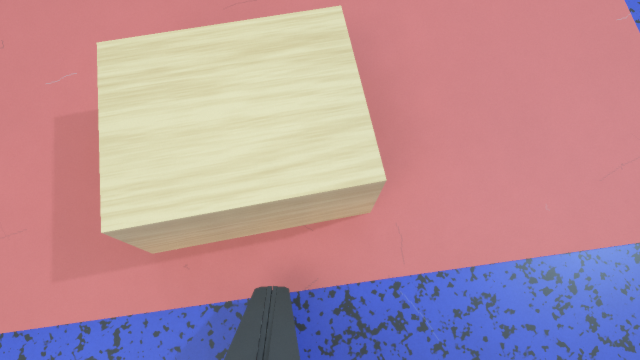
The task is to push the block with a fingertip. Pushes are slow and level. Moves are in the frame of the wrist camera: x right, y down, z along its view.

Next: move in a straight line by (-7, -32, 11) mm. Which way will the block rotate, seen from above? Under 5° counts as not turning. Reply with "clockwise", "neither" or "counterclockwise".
neither

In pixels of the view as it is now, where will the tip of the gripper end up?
(251, 173)

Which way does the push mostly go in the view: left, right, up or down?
up

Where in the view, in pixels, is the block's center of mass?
(243, 133)
